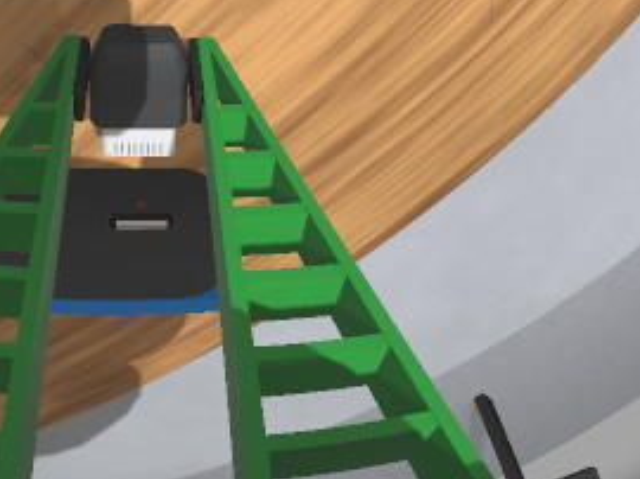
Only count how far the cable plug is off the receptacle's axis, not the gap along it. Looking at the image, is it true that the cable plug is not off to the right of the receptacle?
Yes
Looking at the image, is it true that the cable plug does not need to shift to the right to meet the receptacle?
No
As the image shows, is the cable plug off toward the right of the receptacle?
No
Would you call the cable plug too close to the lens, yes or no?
Yes
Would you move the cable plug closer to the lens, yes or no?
No
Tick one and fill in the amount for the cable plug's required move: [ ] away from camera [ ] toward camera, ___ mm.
Away from camera, 6 mm
